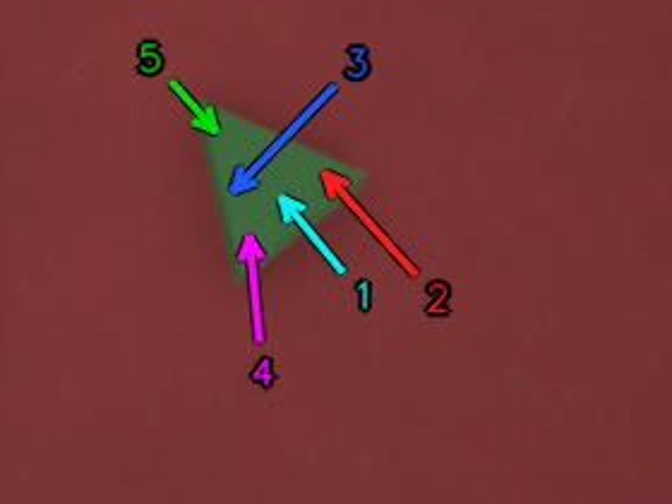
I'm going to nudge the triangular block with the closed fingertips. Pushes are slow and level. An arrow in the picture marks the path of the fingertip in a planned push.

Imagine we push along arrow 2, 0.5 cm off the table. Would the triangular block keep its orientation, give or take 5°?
No.
